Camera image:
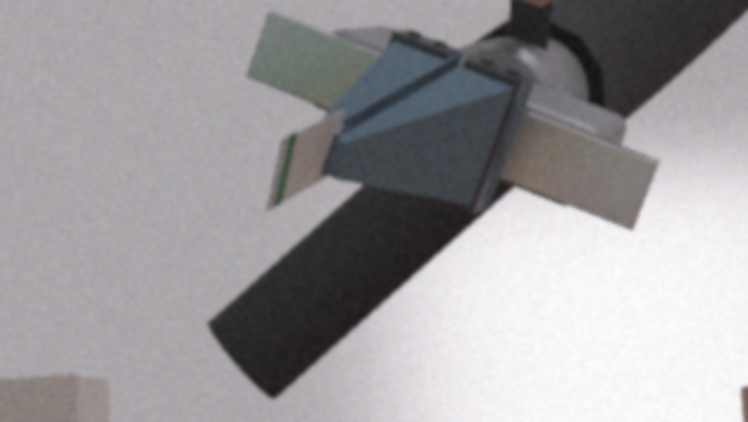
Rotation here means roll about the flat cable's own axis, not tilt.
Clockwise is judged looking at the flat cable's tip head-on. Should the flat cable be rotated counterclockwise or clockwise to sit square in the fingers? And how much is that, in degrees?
6 deg clockwise
